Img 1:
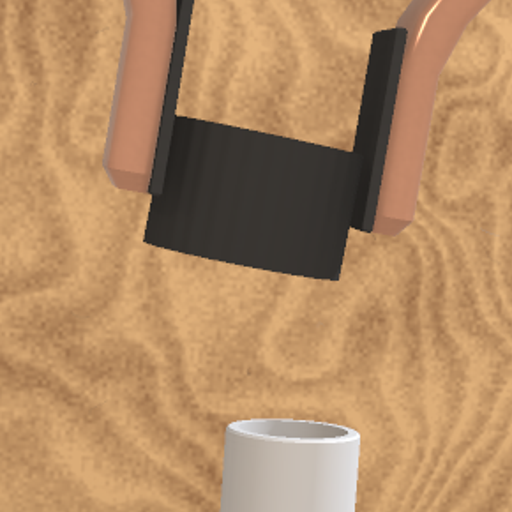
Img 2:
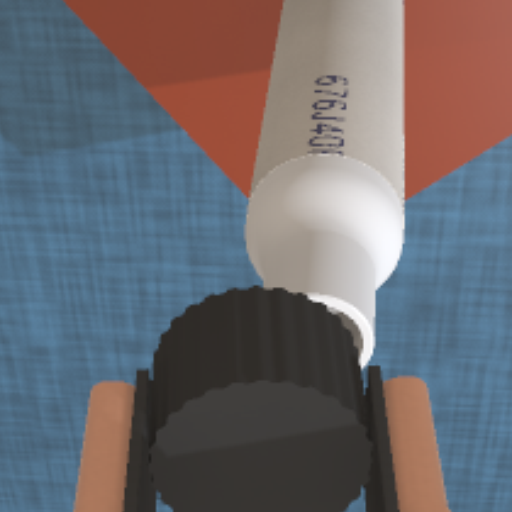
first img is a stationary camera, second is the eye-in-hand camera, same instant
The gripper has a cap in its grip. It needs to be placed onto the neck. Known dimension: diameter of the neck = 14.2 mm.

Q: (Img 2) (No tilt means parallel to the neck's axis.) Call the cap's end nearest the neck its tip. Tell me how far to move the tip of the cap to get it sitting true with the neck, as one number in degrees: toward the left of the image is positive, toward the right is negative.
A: -7°
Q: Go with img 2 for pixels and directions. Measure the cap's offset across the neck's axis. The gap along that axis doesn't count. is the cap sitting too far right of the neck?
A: no
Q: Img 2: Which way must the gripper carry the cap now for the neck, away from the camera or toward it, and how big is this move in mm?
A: Away from the camera, 9.5 mm.
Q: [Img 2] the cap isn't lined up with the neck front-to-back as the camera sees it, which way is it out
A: forward, toward the camera
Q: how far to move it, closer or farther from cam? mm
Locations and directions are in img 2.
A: farther, 9.5 mm
